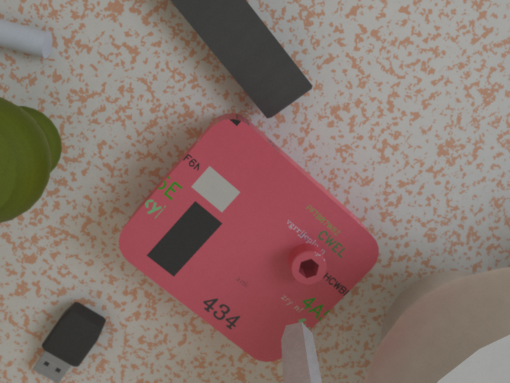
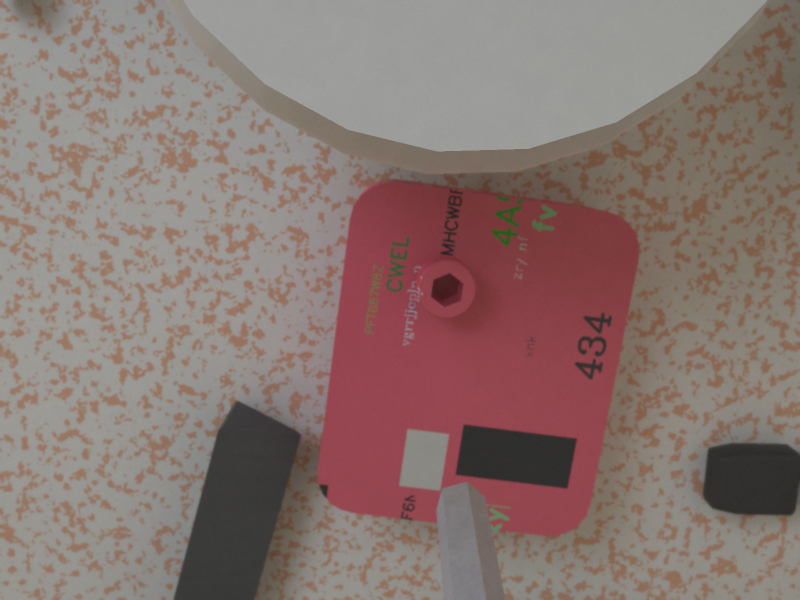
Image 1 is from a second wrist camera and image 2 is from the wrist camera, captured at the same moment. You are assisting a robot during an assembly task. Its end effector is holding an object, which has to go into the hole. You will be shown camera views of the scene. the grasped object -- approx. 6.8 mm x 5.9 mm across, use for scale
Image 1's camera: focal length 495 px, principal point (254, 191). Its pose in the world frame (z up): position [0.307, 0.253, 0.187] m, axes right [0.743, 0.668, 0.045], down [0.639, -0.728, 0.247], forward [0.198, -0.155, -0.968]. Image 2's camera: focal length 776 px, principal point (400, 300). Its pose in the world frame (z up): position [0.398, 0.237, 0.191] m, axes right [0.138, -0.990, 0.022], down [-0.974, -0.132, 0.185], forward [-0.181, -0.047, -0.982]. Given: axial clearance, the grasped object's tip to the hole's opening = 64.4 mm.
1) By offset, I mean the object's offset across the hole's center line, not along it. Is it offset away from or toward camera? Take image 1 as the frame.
Toward
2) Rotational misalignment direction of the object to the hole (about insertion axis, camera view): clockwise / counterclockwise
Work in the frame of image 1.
clockwise
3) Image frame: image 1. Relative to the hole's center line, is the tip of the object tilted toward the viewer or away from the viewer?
Away
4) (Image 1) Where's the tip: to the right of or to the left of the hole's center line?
Left
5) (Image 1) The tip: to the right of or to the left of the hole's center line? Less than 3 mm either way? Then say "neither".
Left
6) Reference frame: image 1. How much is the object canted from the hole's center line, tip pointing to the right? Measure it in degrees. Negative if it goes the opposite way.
3
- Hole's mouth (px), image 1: (308, 268)
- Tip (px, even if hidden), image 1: (296, 335)
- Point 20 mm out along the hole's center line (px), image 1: (318, 294)
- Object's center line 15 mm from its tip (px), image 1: (301, 373)
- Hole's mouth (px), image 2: (447, 290)
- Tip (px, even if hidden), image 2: (460, 502)
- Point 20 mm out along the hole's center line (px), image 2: (456, 308)
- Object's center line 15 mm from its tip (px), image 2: (470, 571)
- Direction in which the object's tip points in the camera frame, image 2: [0.00, -0.28, 0.96]
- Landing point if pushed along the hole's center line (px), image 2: (431, 370)
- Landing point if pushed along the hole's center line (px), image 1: (272, 234)
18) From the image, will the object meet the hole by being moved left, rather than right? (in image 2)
No
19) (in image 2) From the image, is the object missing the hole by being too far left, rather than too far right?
Yes
